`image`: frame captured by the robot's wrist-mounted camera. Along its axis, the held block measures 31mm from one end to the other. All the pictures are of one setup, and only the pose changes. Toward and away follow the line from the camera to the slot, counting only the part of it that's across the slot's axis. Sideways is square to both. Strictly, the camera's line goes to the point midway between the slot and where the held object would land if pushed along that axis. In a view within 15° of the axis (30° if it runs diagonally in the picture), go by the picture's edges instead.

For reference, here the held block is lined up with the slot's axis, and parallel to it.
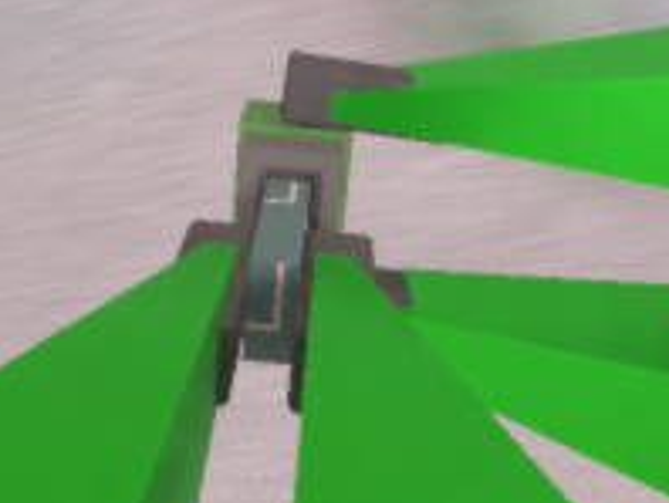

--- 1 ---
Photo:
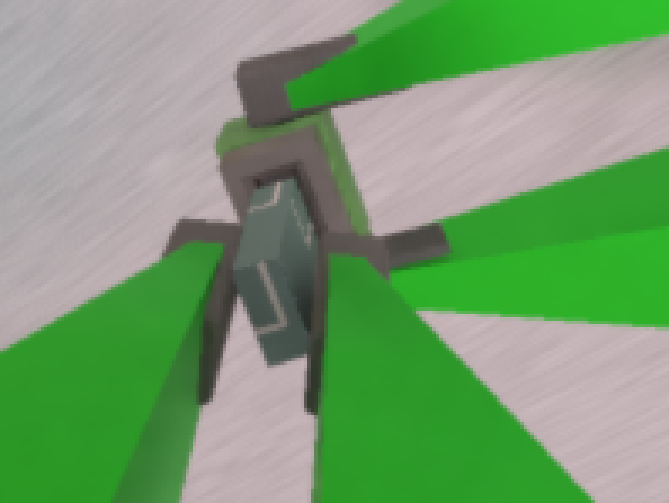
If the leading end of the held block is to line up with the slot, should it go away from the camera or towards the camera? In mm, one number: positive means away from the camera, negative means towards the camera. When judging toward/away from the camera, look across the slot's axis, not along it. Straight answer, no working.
0.0
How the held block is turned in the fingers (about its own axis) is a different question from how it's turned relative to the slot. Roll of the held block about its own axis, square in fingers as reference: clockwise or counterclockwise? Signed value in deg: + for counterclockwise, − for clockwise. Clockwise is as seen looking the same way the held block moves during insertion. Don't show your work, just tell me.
24

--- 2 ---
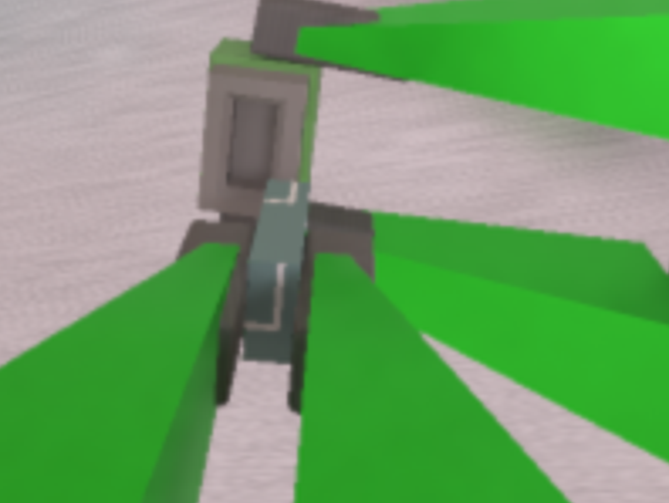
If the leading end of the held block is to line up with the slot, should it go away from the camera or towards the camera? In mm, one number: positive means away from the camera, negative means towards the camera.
-6.9
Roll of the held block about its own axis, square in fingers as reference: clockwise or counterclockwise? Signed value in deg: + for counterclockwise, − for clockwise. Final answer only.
0

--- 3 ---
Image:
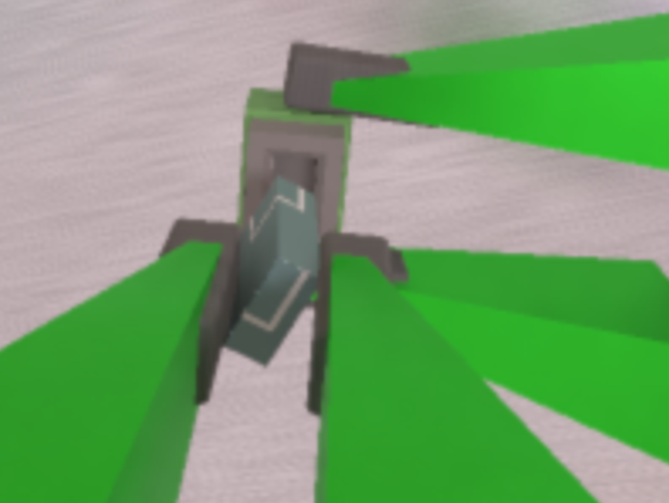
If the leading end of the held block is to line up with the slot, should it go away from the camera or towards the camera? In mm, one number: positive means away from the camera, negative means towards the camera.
0.5
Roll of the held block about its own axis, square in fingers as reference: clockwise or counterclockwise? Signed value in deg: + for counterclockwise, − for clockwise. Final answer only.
-26

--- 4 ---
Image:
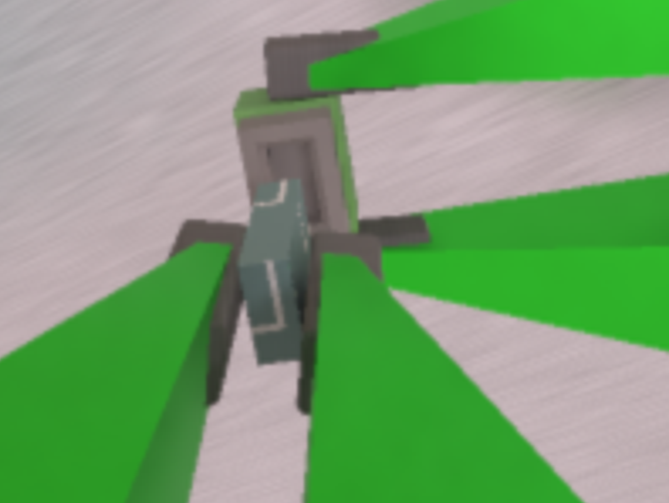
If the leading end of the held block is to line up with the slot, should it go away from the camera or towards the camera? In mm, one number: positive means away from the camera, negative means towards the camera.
0.2
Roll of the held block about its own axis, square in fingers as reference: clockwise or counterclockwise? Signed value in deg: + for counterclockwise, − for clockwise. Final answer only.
14

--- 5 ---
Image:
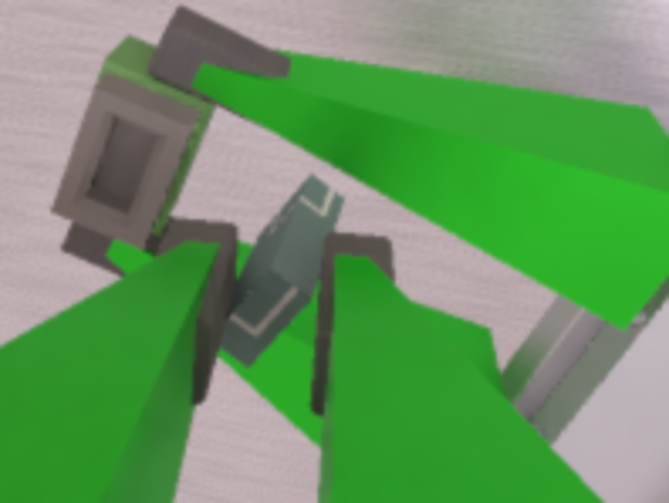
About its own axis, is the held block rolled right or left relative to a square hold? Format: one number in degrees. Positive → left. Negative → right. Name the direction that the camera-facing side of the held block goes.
-32

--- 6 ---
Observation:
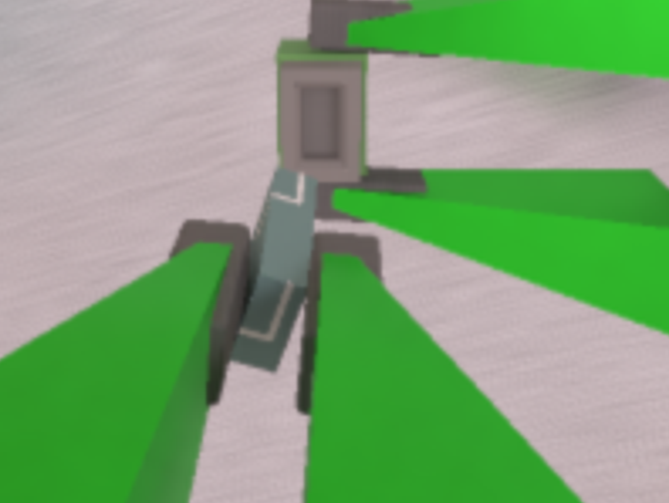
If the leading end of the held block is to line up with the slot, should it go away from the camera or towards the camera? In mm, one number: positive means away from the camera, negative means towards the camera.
-0.9
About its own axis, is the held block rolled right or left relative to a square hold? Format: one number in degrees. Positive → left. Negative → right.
-14

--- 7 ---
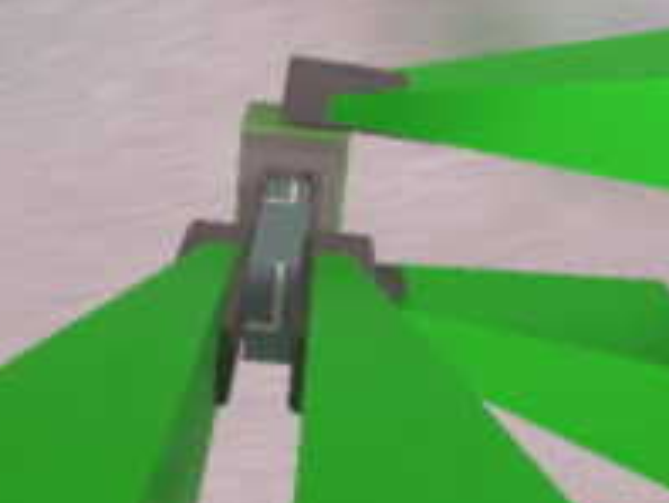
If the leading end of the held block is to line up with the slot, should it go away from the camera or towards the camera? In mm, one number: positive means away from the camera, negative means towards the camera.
2.5
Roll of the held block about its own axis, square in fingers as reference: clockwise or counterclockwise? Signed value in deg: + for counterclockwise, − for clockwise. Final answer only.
0
